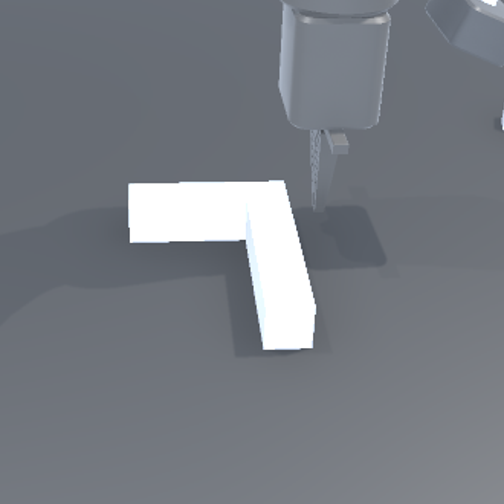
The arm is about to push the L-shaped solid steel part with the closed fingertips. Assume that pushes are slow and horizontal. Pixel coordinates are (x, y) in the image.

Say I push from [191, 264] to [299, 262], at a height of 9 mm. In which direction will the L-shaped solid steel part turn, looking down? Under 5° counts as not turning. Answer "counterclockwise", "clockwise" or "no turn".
counterclockwise
